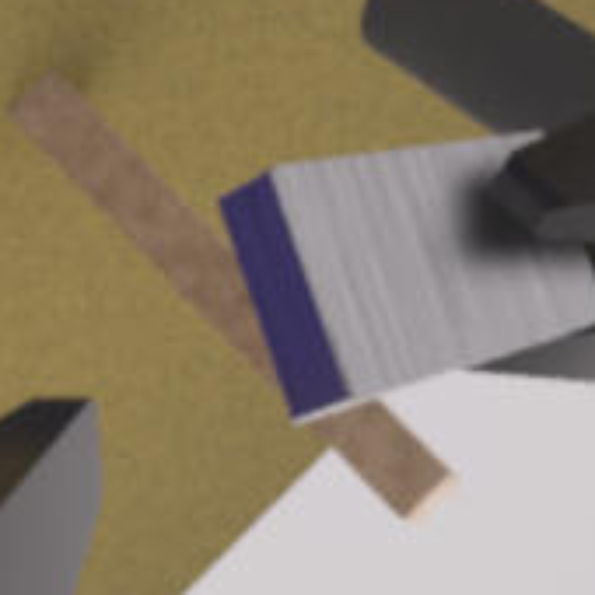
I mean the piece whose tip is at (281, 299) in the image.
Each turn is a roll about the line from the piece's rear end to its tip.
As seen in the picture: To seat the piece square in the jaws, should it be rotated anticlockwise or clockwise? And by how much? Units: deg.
30 deg anticlockwise
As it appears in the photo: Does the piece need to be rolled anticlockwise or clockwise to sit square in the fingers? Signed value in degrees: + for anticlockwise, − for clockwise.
30
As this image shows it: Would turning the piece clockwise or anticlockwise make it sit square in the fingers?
Anticlockwise
